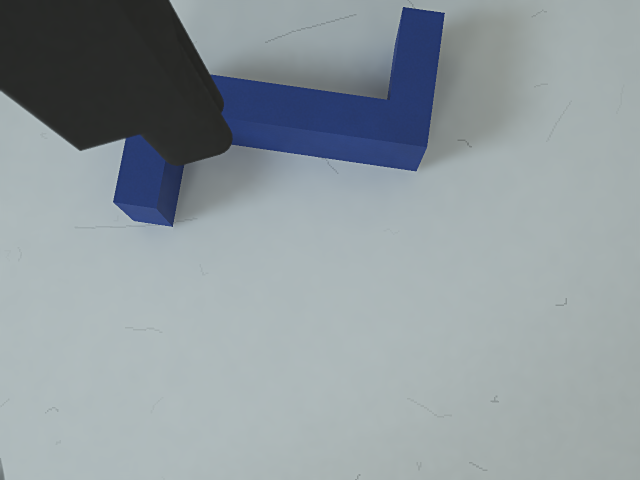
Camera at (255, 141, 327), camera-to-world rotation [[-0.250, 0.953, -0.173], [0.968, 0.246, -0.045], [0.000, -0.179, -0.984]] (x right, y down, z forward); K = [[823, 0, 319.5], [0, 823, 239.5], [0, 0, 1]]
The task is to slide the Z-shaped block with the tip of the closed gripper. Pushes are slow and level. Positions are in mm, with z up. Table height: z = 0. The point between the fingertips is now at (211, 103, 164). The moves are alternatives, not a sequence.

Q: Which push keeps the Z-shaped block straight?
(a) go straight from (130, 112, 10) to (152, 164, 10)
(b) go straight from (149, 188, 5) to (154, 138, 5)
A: (b)

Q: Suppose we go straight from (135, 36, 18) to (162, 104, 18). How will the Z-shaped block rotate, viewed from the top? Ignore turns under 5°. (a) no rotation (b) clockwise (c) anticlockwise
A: c

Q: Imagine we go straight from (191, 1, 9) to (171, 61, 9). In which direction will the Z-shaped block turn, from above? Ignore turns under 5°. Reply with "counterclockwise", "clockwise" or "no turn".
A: no turn

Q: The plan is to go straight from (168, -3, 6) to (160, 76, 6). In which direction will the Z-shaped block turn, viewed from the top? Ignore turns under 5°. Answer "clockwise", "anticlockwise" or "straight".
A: straight

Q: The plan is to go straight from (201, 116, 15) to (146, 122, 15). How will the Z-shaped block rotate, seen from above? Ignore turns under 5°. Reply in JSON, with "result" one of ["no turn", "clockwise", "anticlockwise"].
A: {"result": "anticlockwise"}

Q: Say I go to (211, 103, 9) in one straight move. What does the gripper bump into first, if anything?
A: Nothing
